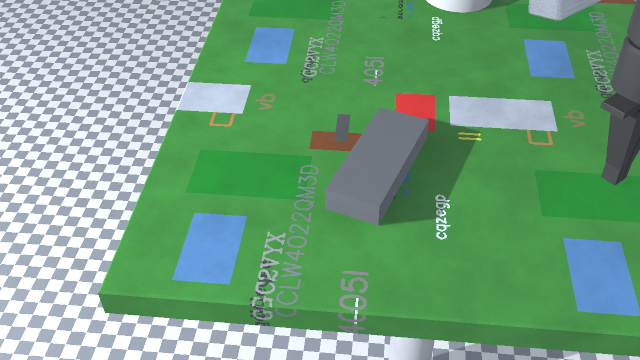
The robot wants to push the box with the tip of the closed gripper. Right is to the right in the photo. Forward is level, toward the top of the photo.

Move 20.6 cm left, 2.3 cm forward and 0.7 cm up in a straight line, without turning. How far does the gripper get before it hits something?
All the way
